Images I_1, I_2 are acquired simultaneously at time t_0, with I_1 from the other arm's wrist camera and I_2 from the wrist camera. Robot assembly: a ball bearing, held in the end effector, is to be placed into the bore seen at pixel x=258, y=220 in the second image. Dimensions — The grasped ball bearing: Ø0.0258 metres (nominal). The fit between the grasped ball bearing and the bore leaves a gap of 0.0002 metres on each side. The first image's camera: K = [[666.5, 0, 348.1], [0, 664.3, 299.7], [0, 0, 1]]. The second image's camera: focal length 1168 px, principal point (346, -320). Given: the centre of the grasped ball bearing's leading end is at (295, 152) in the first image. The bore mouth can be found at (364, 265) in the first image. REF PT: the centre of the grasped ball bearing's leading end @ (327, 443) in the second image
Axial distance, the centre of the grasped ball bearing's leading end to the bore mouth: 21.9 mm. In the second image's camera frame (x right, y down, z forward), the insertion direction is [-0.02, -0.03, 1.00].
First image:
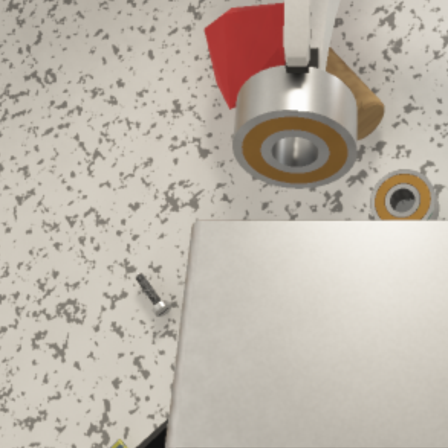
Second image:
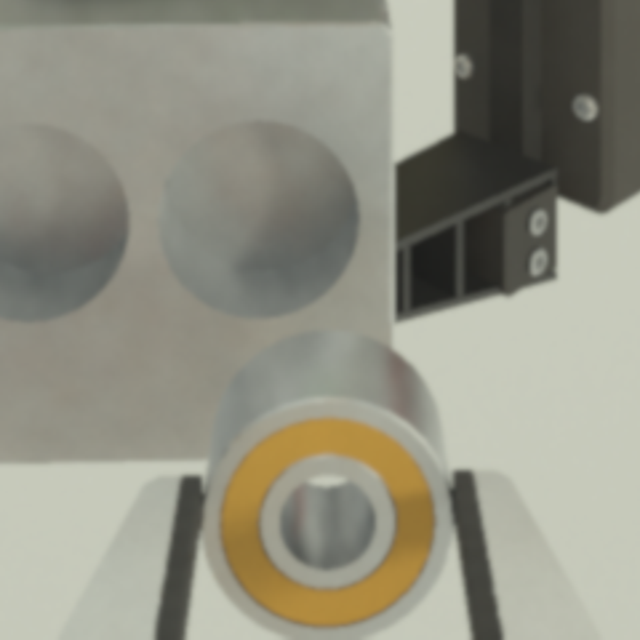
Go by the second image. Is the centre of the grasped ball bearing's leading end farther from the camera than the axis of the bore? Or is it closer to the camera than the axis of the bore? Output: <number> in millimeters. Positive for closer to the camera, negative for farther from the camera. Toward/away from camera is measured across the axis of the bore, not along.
-13.8
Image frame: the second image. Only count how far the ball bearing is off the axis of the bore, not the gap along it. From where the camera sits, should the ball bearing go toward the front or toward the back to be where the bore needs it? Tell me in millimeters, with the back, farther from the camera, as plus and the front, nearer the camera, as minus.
-13.8 mm
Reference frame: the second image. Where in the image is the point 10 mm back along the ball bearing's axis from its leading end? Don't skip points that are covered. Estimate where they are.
(327, 510)
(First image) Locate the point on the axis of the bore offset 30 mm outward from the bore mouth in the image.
(362, 148)
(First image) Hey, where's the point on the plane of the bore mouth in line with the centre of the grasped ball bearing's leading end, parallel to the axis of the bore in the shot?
(291, 243)
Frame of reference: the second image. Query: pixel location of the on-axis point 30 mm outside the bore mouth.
(242, 363)
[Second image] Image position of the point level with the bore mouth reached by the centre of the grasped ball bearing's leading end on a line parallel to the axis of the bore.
(326, 327)
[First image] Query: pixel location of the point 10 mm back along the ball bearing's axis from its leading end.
(296, 115)
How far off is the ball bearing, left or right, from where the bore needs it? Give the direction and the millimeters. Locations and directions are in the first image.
14.6 mm left
